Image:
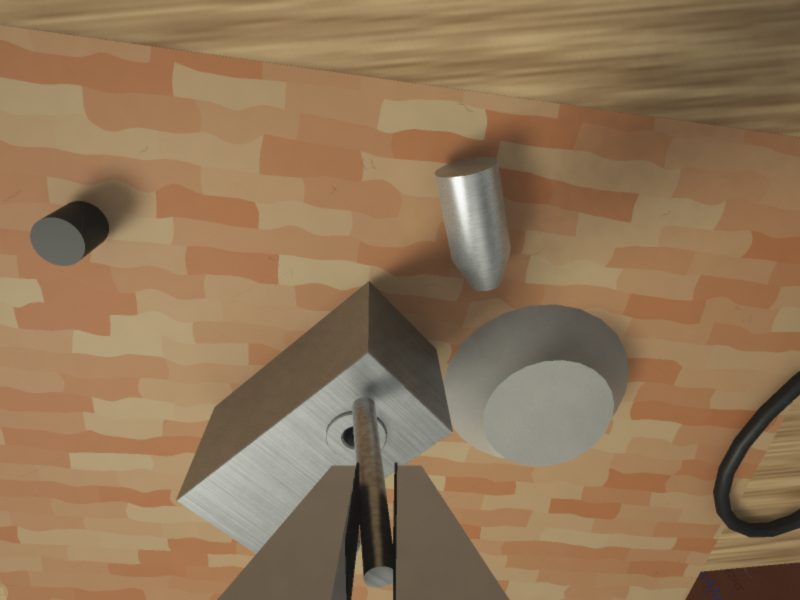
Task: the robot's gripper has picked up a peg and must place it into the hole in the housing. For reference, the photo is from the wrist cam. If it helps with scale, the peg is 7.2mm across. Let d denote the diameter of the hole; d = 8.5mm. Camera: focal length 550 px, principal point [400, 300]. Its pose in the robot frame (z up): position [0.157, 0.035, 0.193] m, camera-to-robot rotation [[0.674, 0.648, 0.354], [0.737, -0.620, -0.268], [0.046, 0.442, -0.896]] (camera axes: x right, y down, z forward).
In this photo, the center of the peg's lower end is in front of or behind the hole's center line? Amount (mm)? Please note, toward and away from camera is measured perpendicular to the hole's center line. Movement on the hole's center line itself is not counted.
14.9 mm in front
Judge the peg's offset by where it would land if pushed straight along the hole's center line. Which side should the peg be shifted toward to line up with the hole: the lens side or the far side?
the far side
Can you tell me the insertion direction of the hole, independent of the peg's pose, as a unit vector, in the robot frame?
[0.00, 0.00, -1.00]
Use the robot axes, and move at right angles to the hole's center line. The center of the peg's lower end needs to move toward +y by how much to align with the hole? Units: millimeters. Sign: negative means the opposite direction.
-12.0
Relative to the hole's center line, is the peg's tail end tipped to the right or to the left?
Right
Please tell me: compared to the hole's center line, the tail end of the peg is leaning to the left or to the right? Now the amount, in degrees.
4.4 deg right
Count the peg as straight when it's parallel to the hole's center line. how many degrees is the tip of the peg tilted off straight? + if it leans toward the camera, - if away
+2.7°
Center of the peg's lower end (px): [363, 406]
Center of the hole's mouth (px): [356, 437]
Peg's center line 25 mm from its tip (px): [369, 468]
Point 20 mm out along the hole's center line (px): [354, 484]
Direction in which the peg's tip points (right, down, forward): [-0.12, -0.49, 0.87]
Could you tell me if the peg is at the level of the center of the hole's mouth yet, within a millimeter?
No
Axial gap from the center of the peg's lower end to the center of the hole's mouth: 3.1 mm
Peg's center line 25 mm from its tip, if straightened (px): [362, 464]
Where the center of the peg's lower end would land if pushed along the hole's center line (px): [363, 400]
